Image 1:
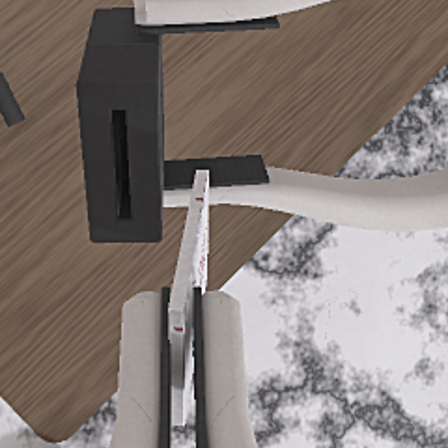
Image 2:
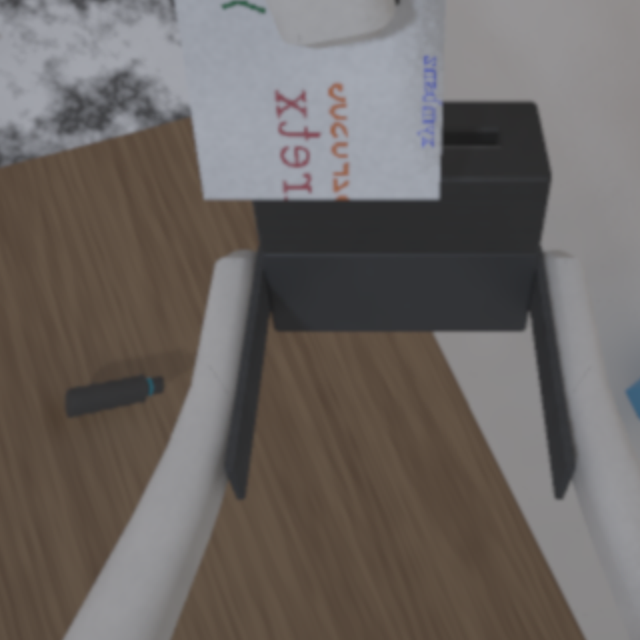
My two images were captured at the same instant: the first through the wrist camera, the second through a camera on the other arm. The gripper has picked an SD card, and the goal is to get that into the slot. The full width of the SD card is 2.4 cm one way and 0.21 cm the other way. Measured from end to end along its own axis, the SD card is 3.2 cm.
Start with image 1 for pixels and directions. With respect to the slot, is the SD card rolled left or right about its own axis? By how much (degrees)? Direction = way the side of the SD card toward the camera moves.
0.0 degrees
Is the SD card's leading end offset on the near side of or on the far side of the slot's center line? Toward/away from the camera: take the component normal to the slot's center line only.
Far side
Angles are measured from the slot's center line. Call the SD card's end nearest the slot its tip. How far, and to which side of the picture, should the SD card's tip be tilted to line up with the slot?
8.2° to the left
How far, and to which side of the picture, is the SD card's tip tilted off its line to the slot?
8.2° to the right
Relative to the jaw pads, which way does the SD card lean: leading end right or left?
Right
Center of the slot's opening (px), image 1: (121, 168)
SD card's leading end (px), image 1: (202, 224)
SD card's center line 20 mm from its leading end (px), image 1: (187, 307)
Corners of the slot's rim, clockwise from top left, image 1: (111, 110), (125, 110), (131, 220), (118, 221)
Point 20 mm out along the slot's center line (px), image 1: (113, 243)
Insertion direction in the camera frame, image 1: [-0.01, -0.50, 0.87]
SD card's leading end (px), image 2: (322, 193)
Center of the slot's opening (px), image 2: (399, 136)
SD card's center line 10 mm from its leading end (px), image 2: (318, 114)
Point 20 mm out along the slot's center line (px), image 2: (399, 4)
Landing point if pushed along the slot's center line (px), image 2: (326, 231)
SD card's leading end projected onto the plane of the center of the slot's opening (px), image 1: (201, 202)
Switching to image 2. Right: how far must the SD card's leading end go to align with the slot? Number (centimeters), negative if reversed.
0.89
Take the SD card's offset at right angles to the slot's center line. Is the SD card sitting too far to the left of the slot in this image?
Yes
